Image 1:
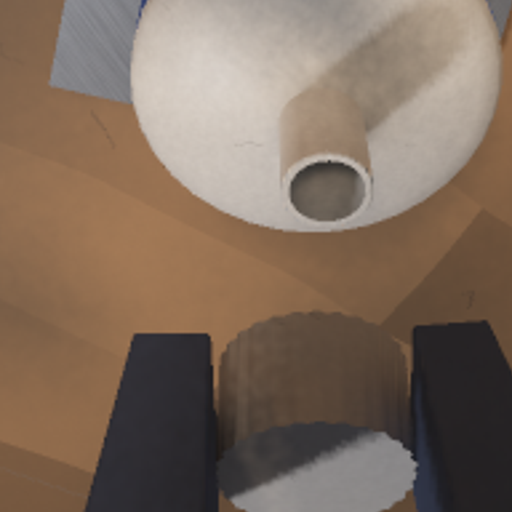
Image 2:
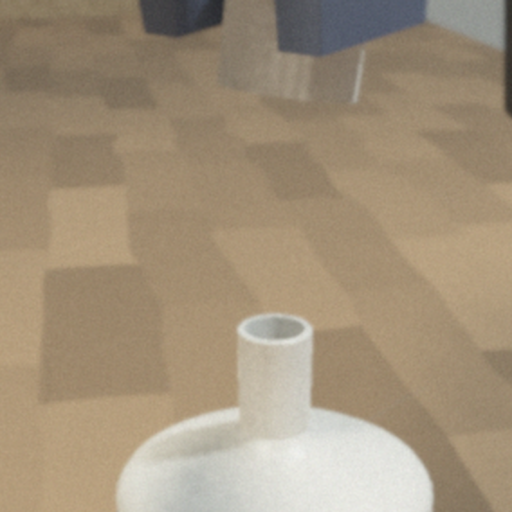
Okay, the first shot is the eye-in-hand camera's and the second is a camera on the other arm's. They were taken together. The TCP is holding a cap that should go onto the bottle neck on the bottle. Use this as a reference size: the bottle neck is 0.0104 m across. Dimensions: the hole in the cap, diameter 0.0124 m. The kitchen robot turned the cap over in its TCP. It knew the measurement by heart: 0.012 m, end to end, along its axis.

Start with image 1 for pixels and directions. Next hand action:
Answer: Tilt the cap's back end 9° nearer to the camera, pivoting on its leading end. Shift the cap 2.8 mm to the right and 1.0 mm further from the camera. Then push it straight on.
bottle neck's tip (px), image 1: (327, 191)
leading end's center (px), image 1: (312, 368)
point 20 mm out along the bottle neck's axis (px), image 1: (337, 301)
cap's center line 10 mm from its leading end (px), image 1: (315, 454)
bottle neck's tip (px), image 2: (274, 328)
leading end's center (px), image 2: (286, 92)
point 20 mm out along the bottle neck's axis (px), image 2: (275, 182)
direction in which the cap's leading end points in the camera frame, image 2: [-0.12, 0.87, 0.47]
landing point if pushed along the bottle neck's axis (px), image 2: (284, 335)
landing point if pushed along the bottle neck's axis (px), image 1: (301, 186)
